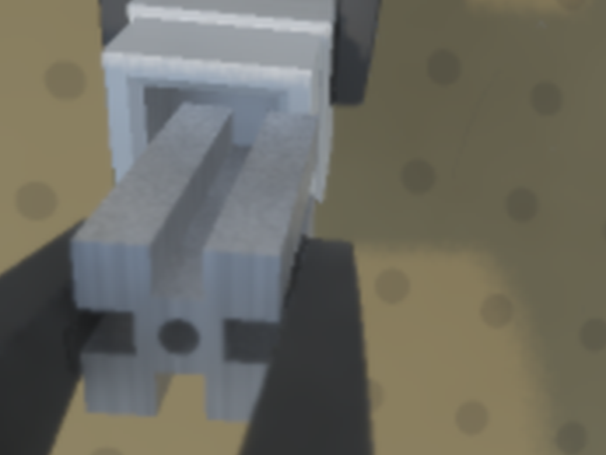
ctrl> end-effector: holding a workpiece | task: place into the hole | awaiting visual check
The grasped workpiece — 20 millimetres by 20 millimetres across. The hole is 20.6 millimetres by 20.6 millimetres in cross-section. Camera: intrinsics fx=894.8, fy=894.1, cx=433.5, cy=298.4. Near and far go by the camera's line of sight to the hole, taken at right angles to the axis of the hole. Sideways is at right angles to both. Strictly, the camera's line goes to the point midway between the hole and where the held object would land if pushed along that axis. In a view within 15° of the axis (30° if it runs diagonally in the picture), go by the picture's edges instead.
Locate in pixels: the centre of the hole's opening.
(210, 157)
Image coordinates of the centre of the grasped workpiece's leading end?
(250, 173)
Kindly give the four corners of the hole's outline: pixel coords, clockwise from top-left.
(140, 89), (276, 101), (275, 220), (148, 210)
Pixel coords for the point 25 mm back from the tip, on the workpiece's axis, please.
(223, 236)
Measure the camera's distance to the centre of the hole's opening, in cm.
14.8 cm
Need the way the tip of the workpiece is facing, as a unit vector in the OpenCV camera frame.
[-0.04, -0.45, 0.89]
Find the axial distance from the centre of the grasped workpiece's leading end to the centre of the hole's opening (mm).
6 mm
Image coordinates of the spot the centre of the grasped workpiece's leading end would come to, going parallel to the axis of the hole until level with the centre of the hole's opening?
(255, 158)
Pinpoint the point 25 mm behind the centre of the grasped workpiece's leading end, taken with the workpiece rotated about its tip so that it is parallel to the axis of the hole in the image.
(225, 251)
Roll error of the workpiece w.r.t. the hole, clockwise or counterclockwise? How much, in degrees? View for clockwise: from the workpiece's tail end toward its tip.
0.0°
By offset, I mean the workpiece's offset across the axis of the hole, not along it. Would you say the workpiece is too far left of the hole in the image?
No
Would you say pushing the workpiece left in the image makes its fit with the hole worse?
No
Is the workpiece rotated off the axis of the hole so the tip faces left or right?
right
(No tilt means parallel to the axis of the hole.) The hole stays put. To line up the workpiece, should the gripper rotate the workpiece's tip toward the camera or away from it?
Rotate the tip 4.5° toward the camera.
